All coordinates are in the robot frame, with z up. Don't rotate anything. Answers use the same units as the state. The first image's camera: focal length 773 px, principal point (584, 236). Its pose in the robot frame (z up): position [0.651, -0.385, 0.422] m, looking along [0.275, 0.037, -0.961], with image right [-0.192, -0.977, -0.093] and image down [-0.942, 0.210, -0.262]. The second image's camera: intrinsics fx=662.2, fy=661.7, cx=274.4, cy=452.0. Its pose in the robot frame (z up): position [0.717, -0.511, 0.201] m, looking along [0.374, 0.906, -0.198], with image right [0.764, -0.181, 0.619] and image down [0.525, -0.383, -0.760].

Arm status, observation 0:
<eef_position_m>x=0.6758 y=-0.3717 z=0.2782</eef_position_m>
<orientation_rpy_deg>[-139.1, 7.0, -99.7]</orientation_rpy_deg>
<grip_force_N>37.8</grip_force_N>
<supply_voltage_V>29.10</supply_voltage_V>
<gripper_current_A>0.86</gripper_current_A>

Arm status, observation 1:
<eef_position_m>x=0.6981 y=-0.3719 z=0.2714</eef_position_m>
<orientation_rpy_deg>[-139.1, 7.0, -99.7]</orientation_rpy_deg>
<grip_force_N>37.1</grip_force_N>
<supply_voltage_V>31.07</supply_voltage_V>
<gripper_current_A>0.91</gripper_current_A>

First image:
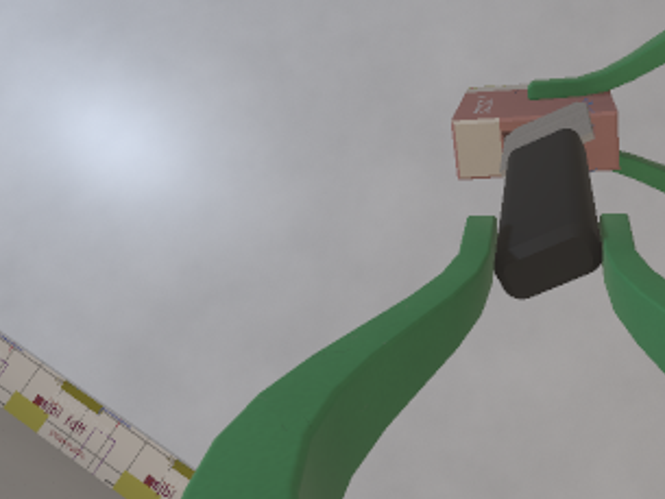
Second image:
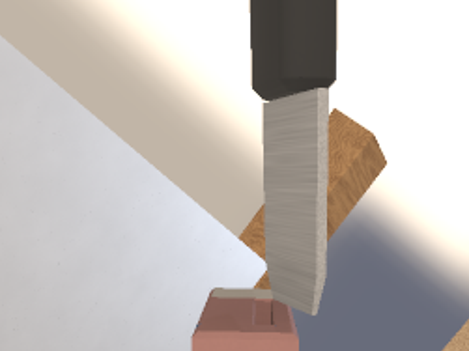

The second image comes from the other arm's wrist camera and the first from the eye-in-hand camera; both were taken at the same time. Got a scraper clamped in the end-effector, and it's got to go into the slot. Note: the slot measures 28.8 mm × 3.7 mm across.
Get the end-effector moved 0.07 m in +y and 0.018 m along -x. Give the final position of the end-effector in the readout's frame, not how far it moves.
x=0.6801 y=-0.3019 z=0.2714
